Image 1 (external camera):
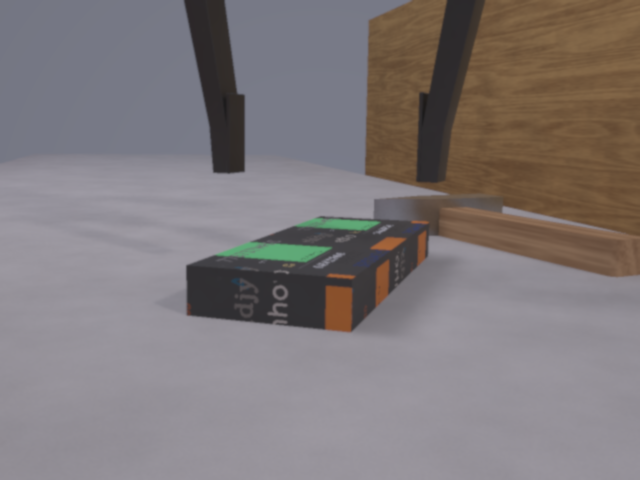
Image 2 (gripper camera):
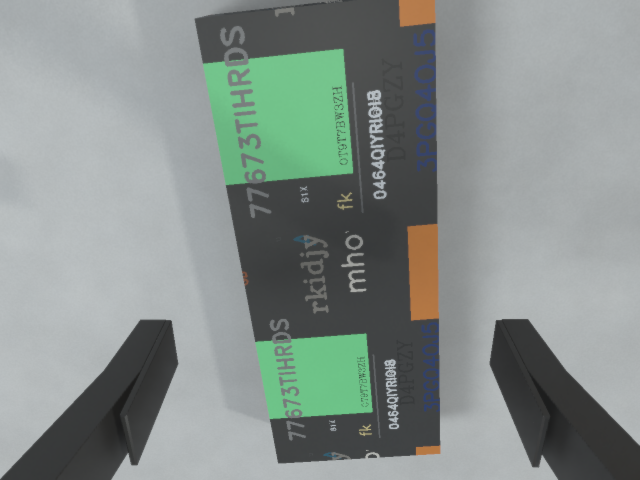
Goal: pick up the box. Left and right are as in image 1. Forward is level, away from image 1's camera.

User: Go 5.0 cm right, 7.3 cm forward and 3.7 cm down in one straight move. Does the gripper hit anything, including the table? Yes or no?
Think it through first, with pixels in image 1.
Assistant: Path of the gripper's tip: [324, 176] to [407, 233]
Height above the table: 5.1 cm to 1.4 cm
After 7.9 cm, a finger hits the box at [312, 221].
Answer: Yes
